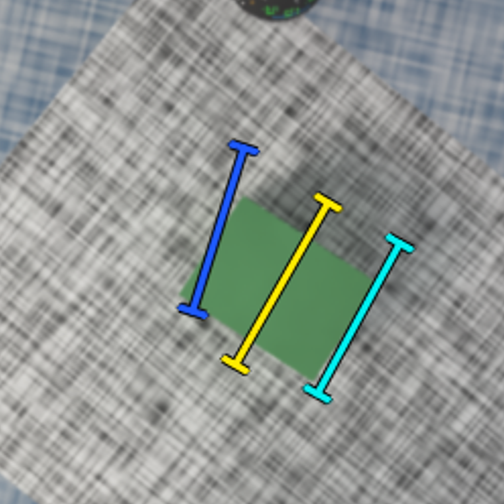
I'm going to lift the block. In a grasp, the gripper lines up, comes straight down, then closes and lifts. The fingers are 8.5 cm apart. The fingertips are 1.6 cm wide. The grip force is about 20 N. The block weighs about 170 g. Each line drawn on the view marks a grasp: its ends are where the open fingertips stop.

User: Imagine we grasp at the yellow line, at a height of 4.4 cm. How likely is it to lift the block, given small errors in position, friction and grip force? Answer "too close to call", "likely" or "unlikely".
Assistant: likely
